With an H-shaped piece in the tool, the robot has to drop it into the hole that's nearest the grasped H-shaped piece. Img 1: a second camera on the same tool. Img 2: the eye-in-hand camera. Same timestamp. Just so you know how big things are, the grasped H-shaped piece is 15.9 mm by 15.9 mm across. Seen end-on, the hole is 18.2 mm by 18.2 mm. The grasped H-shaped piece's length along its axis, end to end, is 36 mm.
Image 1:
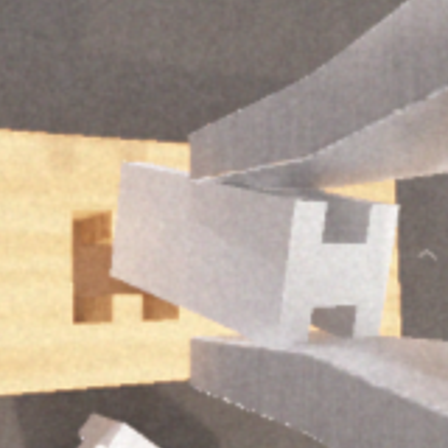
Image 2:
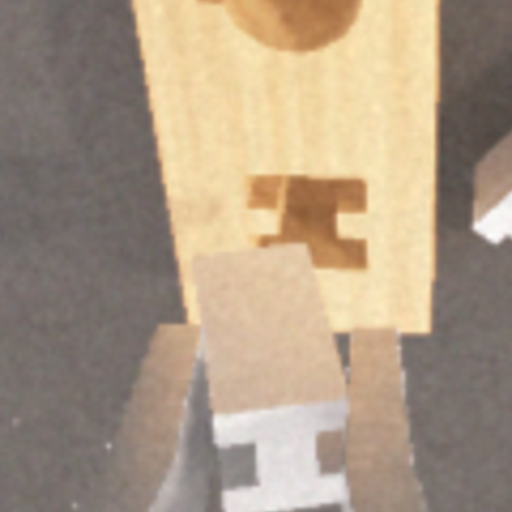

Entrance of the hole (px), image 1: (126,266)
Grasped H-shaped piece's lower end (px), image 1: (164,220)
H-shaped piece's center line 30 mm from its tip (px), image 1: (302,263)
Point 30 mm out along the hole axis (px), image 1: (210,255)
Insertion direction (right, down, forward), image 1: [-0.50, 0.06, 0.87]
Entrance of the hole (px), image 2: (307,224)
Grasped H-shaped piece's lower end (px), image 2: (253,296)
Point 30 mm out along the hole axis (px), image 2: (283,365)
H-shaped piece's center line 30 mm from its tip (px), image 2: (280,427)
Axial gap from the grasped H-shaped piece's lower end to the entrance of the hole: 16.3 mm
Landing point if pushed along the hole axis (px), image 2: (268,224)
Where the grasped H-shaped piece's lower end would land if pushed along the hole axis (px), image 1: (124,230)
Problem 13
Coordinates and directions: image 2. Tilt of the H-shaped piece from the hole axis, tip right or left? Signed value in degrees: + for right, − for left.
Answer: -13
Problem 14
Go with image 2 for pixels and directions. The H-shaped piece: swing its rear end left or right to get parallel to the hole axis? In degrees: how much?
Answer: Left, 13°
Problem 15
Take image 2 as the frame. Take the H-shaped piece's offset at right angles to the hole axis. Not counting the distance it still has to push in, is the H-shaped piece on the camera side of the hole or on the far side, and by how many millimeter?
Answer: On the far side, 1.5 mm.
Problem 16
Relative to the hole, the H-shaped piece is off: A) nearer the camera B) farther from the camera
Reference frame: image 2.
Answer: B
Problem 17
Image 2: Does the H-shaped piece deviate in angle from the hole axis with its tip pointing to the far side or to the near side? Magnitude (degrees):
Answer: Far side, 12°
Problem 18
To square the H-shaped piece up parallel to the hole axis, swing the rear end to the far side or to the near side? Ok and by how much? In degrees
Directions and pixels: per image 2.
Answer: Far side, 12°
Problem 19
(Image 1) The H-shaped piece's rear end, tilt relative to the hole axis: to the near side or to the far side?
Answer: Far side
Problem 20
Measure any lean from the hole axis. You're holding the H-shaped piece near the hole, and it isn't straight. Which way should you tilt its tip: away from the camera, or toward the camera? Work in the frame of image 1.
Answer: away
